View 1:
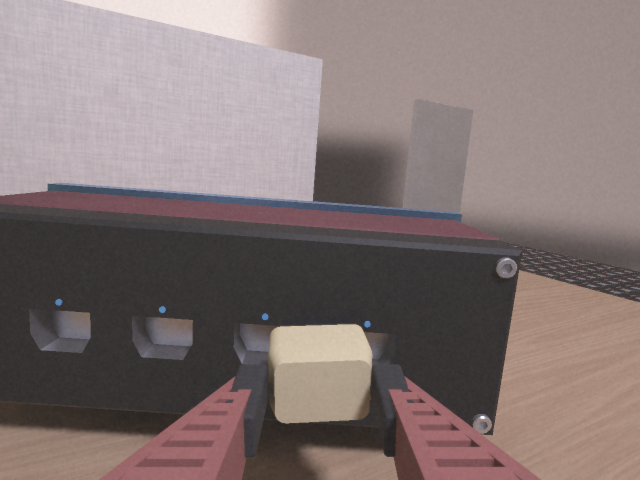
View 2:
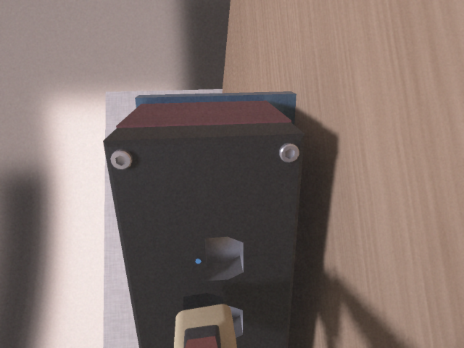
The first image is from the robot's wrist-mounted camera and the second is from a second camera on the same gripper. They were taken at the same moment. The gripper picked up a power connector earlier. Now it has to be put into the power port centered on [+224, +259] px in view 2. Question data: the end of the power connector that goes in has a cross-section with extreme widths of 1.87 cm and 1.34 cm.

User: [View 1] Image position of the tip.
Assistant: [314, 338]
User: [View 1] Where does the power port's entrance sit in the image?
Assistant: [364, 352]
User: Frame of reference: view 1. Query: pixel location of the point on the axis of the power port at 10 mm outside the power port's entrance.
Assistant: [367, 367]
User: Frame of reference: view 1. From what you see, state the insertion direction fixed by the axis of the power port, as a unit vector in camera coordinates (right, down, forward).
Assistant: [0.00, -0.18, 0.98]
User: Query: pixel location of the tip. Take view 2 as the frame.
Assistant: [205, 314]
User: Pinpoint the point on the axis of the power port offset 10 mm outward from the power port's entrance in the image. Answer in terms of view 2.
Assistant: [226, 277]
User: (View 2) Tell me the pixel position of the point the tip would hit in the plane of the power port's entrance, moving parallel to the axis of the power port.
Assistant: [205, 295]
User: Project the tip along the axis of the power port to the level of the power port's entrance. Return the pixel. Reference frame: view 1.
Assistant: [314, 326]
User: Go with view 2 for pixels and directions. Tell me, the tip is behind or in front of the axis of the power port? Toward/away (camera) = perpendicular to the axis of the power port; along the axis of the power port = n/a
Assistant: behind
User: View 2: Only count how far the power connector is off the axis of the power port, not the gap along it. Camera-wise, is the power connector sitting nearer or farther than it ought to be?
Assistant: farther
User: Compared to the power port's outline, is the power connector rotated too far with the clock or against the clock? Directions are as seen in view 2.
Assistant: against
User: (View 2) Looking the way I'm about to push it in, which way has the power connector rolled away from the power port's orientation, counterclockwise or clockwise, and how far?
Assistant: Counterclockwise, 4°.
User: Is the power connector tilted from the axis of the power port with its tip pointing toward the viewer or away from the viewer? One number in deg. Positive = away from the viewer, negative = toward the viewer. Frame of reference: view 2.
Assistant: 5
